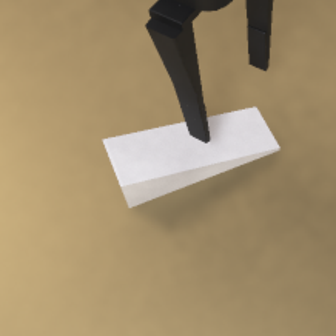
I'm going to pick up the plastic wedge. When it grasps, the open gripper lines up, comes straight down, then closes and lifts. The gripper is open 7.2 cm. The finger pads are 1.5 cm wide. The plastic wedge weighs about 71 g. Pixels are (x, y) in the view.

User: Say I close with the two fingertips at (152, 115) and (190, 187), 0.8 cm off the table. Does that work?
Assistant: Yes
